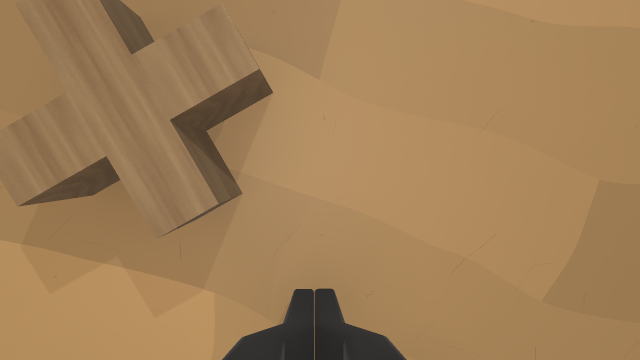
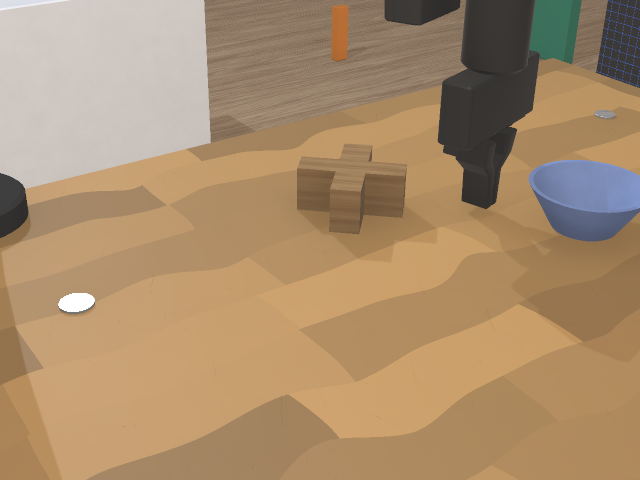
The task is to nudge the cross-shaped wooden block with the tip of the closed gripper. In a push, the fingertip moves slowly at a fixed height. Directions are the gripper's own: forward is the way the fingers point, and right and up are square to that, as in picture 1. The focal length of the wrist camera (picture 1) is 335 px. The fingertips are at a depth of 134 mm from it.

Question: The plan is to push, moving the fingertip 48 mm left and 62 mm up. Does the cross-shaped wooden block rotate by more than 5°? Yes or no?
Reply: No

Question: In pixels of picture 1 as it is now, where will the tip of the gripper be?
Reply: (191, 160)

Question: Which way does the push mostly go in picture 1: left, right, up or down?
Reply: up
